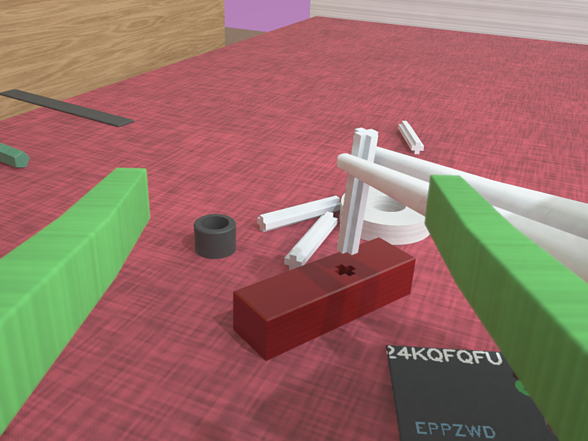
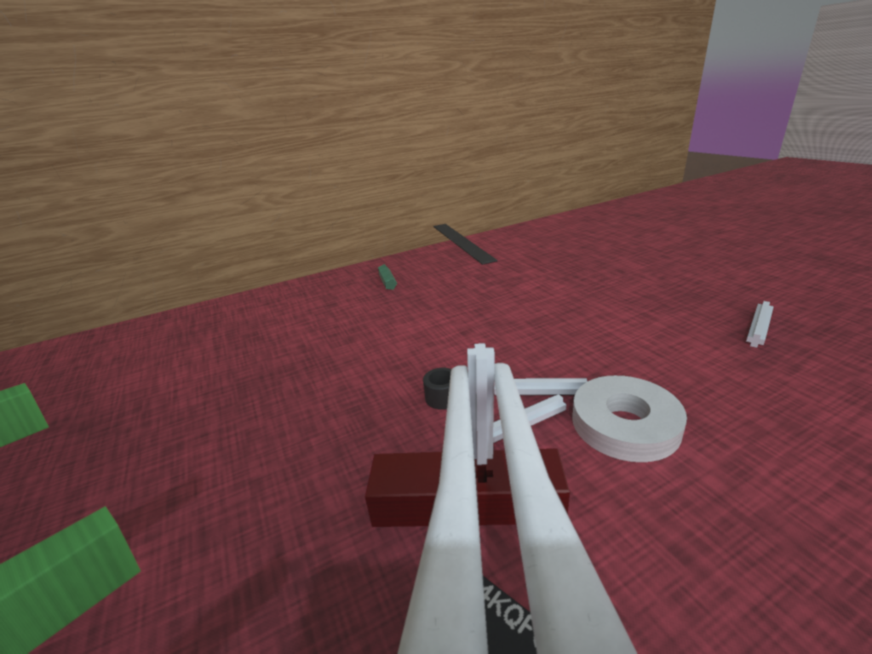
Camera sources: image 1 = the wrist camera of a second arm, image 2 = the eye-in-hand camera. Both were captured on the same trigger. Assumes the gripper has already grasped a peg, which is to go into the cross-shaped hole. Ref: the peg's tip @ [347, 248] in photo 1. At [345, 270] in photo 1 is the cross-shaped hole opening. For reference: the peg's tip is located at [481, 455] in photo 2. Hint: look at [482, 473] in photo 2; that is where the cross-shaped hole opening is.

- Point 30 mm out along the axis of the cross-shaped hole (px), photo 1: [351, 205]
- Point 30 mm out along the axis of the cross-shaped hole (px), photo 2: [479, 417]
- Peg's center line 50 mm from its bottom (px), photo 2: [480, 353]
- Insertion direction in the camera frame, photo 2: [0.08, 0.87, 0.49]
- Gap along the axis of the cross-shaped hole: 10.3 mm
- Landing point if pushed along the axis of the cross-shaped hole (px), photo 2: [482, 473]
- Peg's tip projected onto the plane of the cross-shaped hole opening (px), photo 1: [345, 270]

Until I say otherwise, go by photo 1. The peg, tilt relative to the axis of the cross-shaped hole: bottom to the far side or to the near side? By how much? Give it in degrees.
Far side, 1°

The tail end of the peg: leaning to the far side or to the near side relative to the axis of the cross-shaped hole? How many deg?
Near side, 1°

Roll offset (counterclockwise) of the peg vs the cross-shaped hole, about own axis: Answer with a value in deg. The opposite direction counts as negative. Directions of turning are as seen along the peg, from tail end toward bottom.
+1

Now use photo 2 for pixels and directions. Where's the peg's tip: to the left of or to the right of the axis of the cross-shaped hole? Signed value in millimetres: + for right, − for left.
0.0
